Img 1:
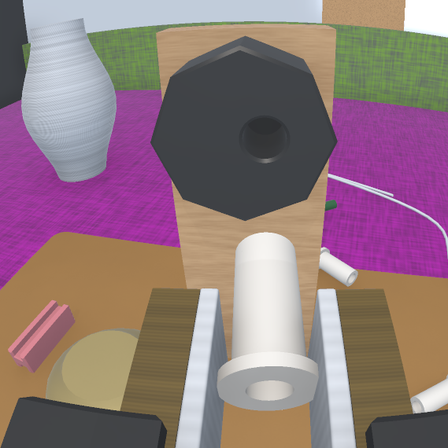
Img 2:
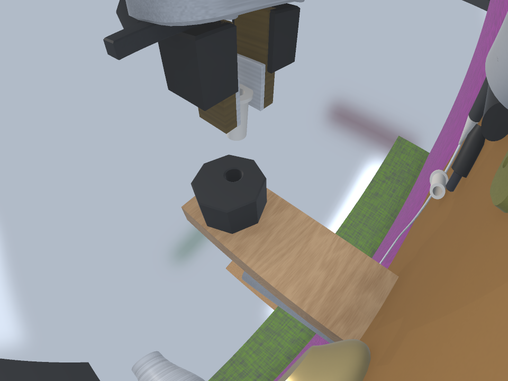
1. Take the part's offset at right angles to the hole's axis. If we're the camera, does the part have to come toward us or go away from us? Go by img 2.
away from us
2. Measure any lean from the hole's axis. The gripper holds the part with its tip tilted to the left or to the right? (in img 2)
The tip is tilted to the left.
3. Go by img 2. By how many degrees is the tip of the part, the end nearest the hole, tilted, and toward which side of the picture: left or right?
6.2° to the left
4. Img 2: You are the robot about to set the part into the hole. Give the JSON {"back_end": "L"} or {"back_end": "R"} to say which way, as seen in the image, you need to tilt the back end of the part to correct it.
{"back_end": "L"}
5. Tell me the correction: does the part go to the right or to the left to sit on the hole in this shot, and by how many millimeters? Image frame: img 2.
To the left, 5.0 millimeters
